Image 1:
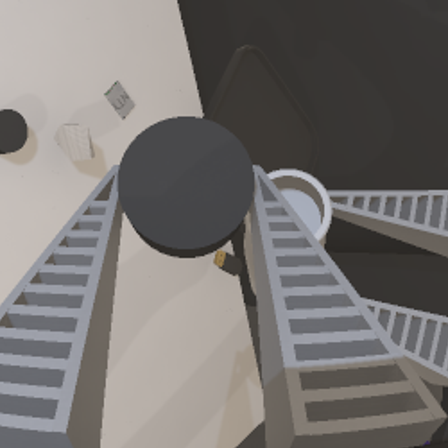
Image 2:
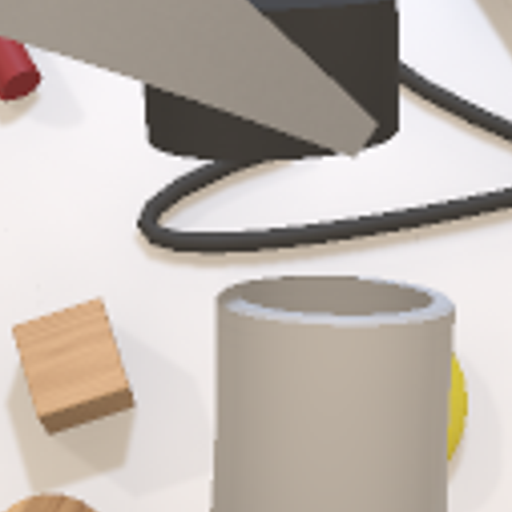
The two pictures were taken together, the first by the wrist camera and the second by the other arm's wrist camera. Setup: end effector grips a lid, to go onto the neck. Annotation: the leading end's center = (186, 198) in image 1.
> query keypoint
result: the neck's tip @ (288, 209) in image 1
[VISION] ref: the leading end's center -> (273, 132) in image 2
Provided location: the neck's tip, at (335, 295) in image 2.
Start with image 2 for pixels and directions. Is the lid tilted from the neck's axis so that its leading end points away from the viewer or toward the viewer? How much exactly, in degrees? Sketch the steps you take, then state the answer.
If it were straight, the lid would be seen about 87° from end-on
It's seen about 78° from end-on
Its rear end leans 87 - 78 = 9° toward the viewer, so its leading end points away from the viewer
=> away, 9°
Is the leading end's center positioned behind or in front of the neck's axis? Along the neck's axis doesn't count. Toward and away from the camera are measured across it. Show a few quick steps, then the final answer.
Image 2: leading end at (273, 132), neck at (335, 295)
Image 1: leading end at (186, 198), neck at (288, 209)
Let g be the gap along the axis, d the offset away from image 2's camera, and s the offset to the right in image 2
s ≈ -6.9 mm
In image 2 it looks 18.4 mm out along the axis: 0.98 g + 0.19 d + 0.01 s = 18.4
In image 1 it looks -23.6 mm across the axis (right is positive): -0.99 d + 0.11 s = -23.6
Solving: g = 14.4 mm, d = 23.1 mm
=> behind
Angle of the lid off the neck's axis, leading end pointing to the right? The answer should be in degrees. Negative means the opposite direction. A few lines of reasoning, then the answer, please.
Leading end at (273, 132)
10 mm back along its center line: (269, 46)
If it were straight, that would be at (275, 45)
The difference has a component of 5.2 px to the left
At about 9.06 px/mm, that's 5.2 / 9.06 = 0.6 mm
Its rear end leans asin(0.6 / 10) = 3° that way, so its leading end points to the right
=> 3
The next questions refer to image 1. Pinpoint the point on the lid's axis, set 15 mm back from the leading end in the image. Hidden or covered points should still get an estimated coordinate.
(185, 181)
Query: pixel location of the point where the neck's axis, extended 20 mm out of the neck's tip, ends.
(290, 182)
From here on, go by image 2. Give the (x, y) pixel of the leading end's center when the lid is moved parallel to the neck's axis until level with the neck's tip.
(270, 256)
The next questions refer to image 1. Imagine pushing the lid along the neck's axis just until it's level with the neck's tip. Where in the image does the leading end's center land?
(194, 216)
